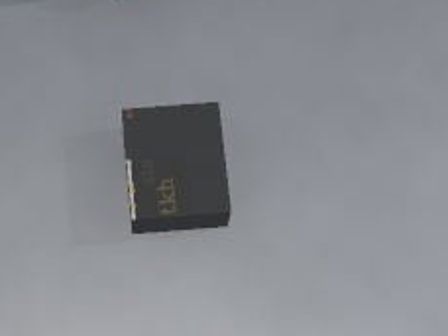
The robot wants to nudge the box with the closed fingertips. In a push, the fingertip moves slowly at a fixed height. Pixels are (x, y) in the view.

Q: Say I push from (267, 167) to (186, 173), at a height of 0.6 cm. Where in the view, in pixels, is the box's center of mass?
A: (175, 168)

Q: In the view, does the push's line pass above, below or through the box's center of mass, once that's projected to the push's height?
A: Through it

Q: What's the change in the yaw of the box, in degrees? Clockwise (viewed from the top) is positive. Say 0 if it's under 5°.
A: 0
